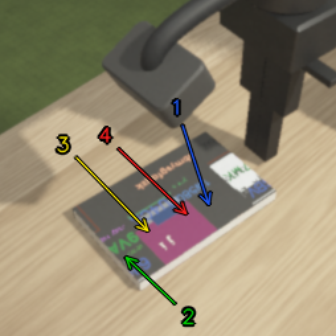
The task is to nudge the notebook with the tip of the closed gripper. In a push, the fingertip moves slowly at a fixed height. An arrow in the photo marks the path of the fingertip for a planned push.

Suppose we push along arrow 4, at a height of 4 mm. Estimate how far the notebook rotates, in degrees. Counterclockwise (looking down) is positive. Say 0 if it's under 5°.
0
